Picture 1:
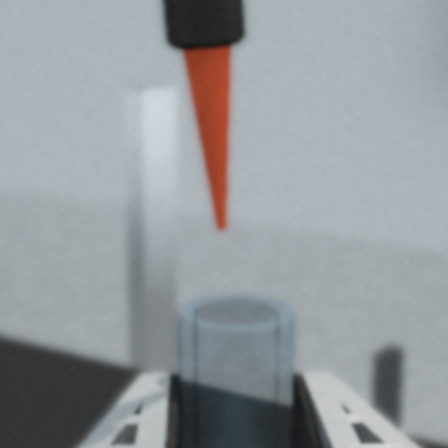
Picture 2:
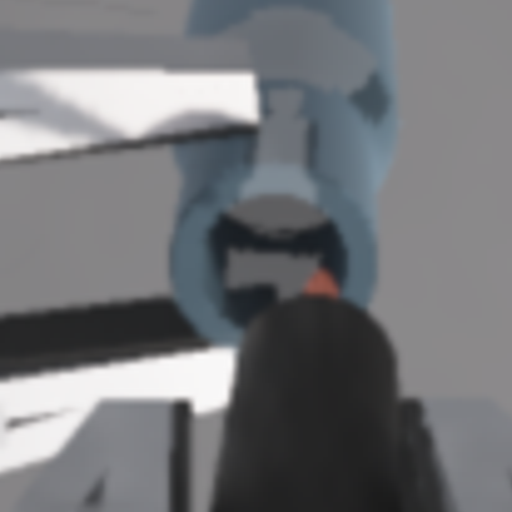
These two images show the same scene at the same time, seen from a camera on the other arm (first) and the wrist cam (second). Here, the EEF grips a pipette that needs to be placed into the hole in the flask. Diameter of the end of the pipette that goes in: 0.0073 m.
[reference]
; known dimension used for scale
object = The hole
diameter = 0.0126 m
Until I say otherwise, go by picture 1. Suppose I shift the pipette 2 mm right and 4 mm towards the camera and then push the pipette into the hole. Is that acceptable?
Not yet. Swing the pipette's back end 5° right, pivoting on its leading end. Then make that move, and push it straight in.
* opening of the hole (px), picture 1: x=236, y=311
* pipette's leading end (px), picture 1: x=221, y=229
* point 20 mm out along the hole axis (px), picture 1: x=237, y=180
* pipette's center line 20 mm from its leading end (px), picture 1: x=210, y=97
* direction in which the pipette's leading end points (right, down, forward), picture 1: [0.09, 0.96, 0.26]
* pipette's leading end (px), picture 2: x=321, y=279
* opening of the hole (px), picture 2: x=273, y=265
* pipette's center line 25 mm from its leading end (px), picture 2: x=316, y=361
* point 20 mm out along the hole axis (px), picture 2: x=267, y=344
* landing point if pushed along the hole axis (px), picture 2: x=322, y=236
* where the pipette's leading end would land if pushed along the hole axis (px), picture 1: x=221, y=302
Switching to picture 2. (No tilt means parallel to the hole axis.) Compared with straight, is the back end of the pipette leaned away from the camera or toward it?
Toward the camera
